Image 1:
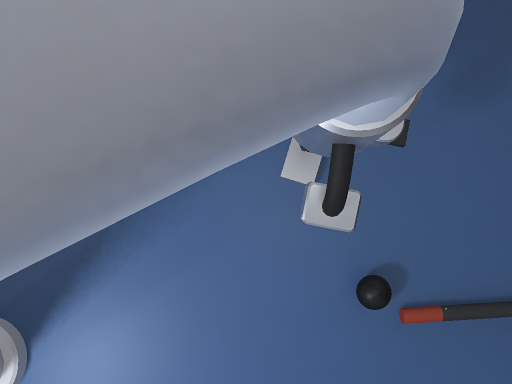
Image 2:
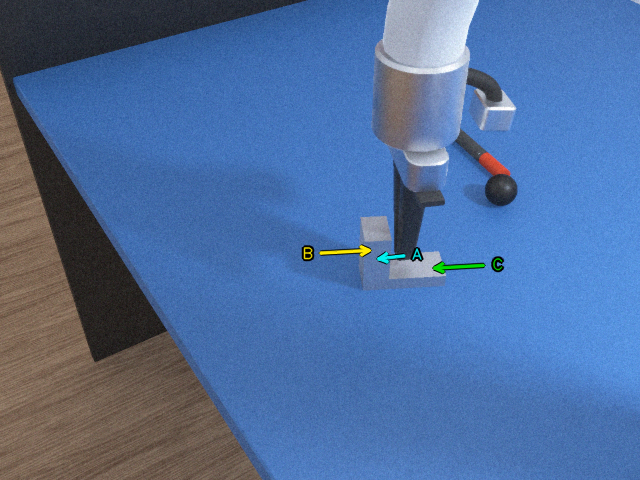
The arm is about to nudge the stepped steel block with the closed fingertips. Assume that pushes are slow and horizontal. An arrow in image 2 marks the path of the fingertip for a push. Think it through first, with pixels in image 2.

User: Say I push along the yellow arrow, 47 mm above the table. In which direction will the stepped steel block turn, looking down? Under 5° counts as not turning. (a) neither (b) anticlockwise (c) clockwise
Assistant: Center of mass: (387, 259)
Path: (320, 253) to (369, 250)
Looking along the push, its line passes 12 mm right of the center of mass.
Pushing on the right turns it counterclockwise.
Answer: b
